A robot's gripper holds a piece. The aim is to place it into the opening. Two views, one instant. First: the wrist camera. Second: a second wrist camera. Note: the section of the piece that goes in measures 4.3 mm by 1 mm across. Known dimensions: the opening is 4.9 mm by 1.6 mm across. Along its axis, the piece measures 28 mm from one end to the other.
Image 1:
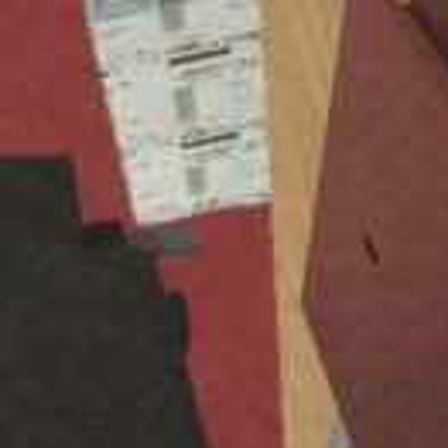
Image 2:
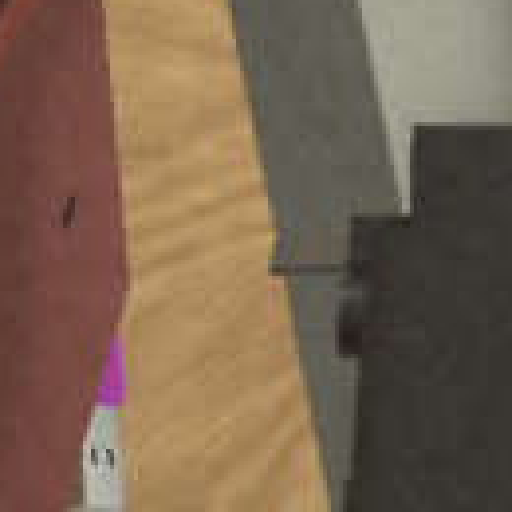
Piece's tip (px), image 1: (197,239)
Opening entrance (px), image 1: (370,249)
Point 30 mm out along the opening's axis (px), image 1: (71,245)
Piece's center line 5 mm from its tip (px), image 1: (146,244)
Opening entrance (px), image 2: (68,212)
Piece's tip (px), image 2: (271,257)
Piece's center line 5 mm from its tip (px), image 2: (328,253)
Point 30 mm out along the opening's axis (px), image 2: (411,217)
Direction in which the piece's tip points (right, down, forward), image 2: [-0.99, 0.08, 0.10]
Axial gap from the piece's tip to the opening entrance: 18 mm
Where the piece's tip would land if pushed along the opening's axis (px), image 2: (65,254)
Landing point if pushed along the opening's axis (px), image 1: (381,241)

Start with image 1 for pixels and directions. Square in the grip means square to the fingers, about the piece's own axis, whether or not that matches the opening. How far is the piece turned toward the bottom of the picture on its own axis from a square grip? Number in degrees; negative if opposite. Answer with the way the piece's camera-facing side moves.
-5.7

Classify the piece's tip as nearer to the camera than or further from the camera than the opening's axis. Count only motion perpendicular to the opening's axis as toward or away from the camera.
Nearer

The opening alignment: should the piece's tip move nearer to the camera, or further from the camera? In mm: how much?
4 mm further

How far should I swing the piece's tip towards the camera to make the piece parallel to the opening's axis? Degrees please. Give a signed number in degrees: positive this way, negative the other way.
-2.4

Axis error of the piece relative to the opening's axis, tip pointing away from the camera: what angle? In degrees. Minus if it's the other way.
-2.4

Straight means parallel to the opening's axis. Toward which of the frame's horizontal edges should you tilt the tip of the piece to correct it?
Toward the bottom edge

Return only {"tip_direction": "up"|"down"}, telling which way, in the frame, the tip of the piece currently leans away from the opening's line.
{"tip_direction": "up"}

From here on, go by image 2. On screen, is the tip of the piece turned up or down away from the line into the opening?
down
